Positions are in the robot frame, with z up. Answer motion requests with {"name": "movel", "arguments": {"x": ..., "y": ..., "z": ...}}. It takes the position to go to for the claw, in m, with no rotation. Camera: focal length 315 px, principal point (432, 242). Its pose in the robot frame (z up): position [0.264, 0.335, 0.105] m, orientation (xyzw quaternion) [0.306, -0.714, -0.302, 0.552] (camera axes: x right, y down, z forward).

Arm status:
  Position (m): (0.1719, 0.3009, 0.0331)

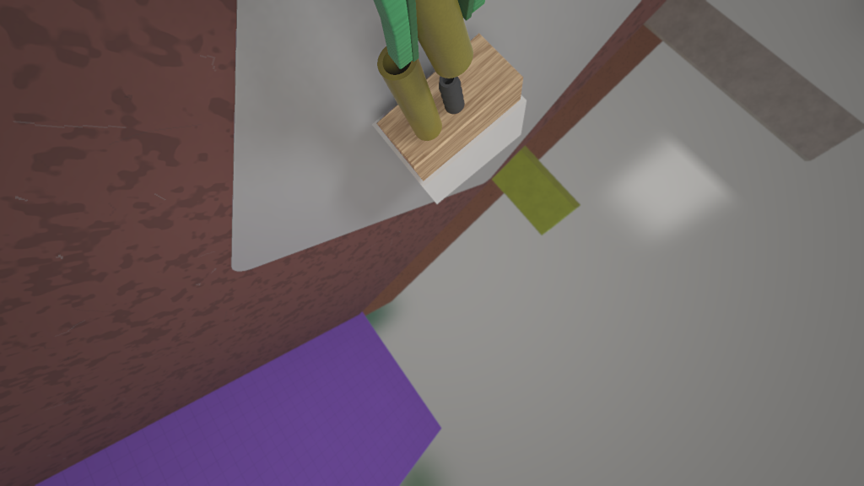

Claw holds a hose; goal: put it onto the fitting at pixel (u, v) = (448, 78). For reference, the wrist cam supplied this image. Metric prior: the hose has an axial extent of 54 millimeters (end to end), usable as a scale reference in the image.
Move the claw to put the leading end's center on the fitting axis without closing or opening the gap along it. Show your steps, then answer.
Now at (0.1719, 0.3009, 0.0331)
Move by (0.0000, -0.0019, -0.0121)
x: 0.1719 + 0.0000 = 0.1719
y: 0.3009 - 0.0019 = 0.2990
z: 0.0331 - 0.0121 = 0.0210
So: {"name": "movel", "arguments": {"x": 0.1719, "y": 0.2990, "z": 0.0210}}
